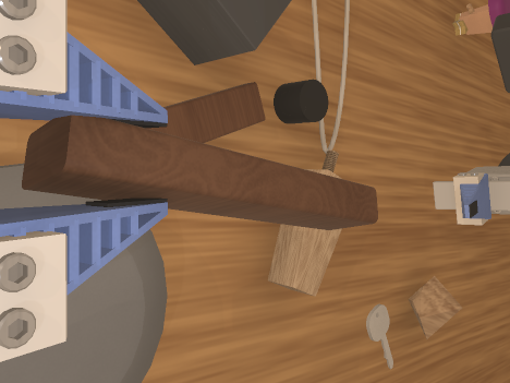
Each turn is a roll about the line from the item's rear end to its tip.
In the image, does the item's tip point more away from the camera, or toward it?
Away

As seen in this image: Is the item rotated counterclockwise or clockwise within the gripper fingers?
Counterclockwise
